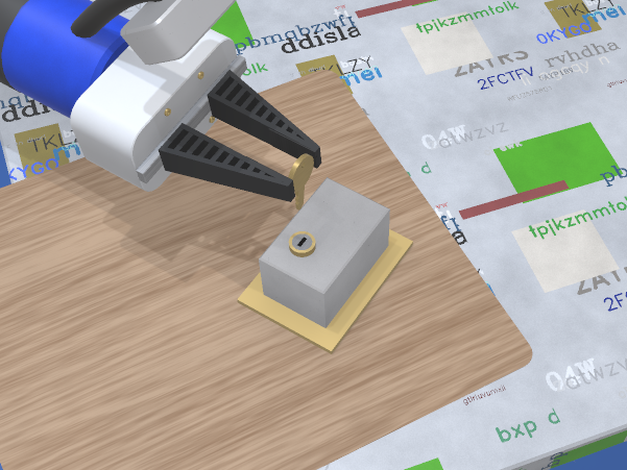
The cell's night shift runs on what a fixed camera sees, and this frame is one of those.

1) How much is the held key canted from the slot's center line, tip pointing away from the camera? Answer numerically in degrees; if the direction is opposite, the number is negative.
-8
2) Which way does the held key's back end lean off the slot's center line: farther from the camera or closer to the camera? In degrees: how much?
8° farther
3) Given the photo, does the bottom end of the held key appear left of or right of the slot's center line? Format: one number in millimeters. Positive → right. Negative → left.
0
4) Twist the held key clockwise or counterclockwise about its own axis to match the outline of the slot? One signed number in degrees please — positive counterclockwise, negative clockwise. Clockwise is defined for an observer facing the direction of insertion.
0
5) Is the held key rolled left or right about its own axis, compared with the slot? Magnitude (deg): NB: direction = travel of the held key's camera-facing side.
0°
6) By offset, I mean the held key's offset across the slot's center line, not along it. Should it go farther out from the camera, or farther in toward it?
Farther in toward the camera, 9 mm.
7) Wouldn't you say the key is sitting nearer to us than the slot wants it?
No
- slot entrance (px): (302, 242)
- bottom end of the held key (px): (298, 208)
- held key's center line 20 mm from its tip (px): (300, 185)
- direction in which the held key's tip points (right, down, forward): [-0.13, 0.64, 0.76]
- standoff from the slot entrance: 24 mm
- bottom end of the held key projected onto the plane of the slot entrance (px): (300, 230)
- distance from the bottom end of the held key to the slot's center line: 9 mm
